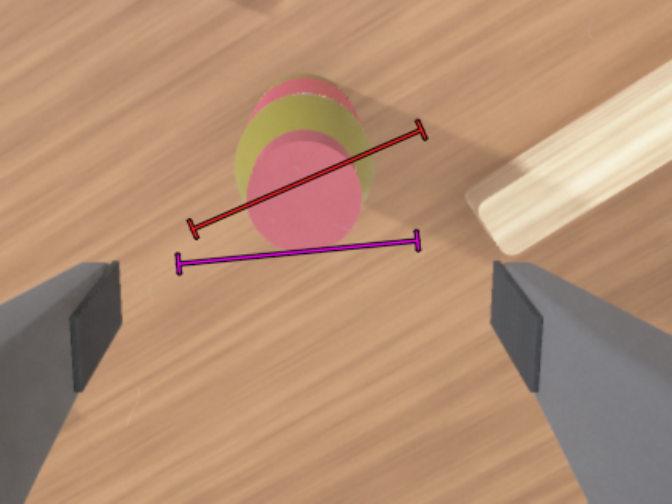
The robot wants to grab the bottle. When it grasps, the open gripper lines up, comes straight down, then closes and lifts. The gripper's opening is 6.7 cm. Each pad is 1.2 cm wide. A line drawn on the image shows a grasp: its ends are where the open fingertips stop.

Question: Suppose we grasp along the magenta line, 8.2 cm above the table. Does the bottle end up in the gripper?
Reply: No.
